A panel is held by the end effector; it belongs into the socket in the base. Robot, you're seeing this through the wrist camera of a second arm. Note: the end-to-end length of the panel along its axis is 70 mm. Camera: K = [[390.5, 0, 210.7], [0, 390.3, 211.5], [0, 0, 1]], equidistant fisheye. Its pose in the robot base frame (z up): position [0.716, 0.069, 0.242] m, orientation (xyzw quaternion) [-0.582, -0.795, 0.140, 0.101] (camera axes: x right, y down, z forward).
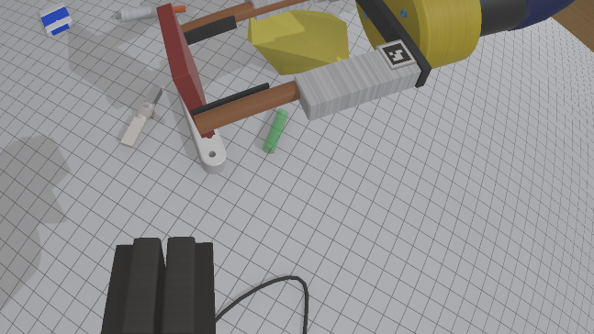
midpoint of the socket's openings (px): (203, 128)
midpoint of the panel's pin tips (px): (202, 108)
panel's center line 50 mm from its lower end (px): (182, 61)
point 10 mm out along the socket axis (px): (202, 121)
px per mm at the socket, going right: 1.5
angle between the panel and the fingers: 90.0°
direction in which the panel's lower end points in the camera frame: [0.20, 0.27, 0.94]
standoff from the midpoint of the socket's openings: 24.0 mm
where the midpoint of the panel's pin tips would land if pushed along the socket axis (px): (203, 128)
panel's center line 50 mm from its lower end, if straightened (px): (200, 55)
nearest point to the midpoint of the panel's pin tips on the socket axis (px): (202, 109)

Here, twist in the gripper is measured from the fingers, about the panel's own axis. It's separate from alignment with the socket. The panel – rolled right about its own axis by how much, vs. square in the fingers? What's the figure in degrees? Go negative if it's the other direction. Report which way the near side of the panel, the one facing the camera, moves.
-4.3

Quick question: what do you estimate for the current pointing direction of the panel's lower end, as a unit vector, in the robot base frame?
[-0.12, 0.16, -0.98]

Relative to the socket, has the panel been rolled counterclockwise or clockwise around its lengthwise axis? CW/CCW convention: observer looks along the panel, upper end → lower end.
clockwise

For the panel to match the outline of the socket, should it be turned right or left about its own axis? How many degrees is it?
right, 4.3°

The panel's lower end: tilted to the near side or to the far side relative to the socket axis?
far side

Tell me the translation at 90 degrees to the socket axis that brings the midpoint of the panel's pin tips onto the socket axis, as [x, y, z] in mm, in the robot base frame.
[0.3, 0.1, 0.0]
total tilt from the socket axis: 11.8°
